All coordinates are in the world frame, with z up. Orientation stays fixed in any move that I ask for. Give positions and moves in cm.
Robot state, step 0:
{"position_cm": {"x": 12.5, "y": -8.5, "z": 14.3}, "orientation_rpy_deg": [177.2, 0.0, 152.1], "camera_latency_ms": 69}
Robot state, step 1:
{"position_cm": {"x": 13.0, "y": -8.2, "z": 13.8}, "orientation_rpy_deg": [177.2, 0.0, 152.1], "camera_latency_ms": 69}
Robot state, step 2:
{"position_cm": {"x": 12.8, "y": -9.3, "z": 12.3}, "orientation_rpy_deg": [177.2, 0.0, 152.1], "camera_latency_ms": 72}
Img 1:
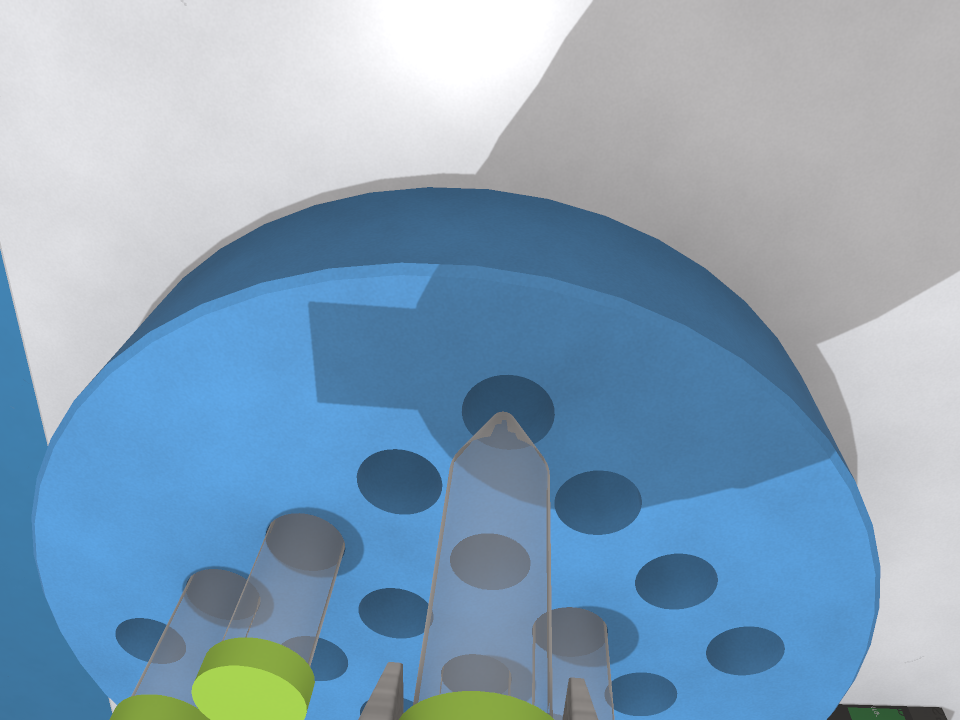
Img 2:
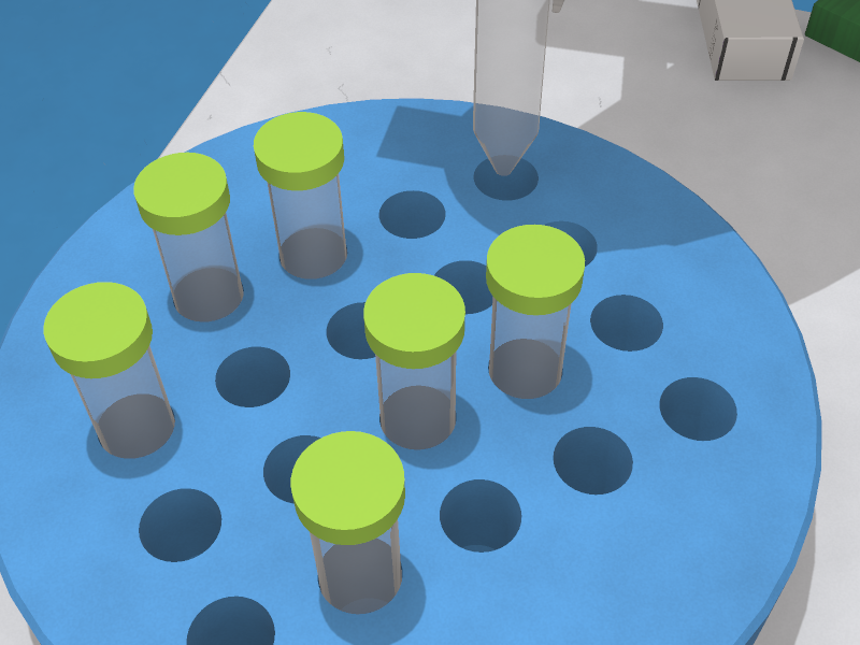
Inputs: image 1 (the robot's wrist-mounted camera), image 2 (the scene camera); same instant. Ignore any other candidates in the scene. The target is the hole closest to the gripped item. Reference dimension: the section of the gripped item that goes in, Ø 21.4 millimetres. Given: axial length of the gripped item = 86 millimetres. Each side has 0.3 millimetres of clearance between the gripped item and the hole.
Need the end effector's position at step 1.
{"x": 13.0, "y": -8.2, "z": 13.8}

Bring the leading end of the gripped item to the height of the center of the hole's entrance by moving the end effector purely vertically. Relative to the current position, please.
{"x": 0.0, "y": 0.0, "z": -0.3}

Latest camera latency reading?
72 ms
